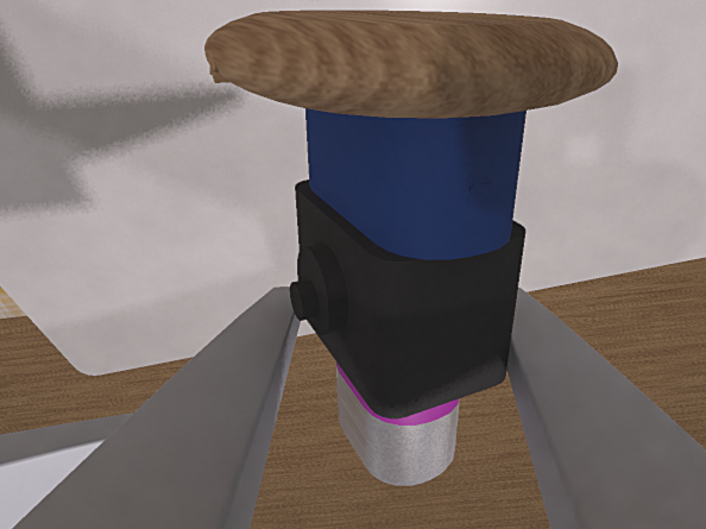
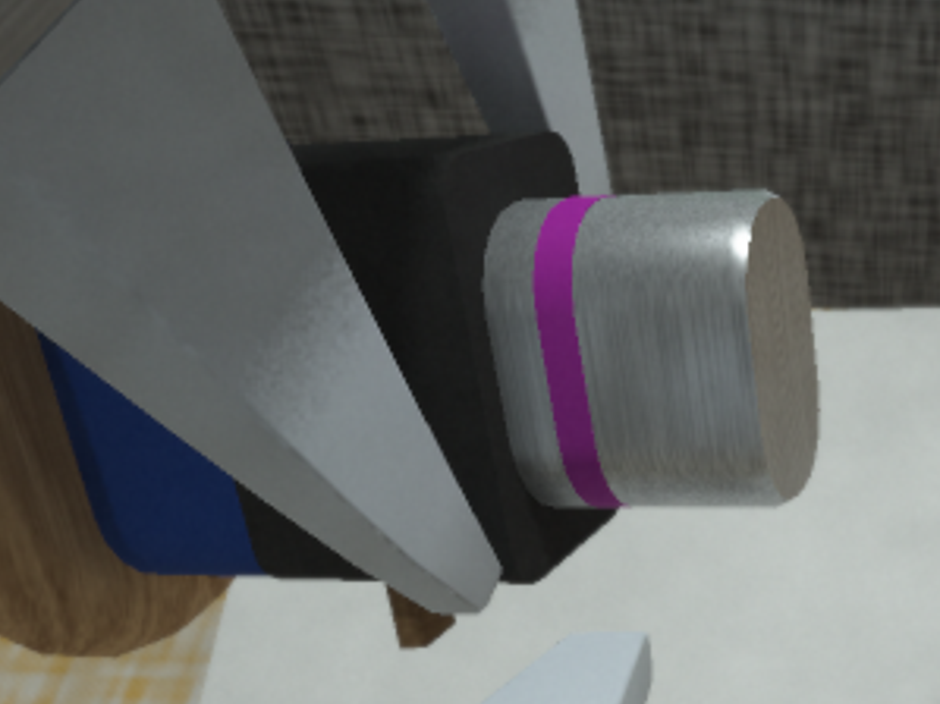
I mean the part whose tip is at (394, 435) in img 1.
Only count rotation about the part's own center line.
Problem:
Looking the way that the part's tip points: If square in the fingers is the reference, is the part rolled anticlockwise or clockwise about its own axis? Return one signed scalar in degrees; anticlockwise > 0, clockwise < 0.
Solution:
+28
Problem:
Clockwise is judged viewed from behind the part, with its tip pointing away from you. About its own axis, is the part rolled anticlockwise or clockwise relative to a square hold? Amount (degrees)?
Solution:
28 degrees anticlockwise
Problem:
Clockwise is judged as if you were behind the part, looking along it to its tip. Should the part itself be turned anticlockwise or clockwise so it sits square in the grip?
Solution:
Clockwise
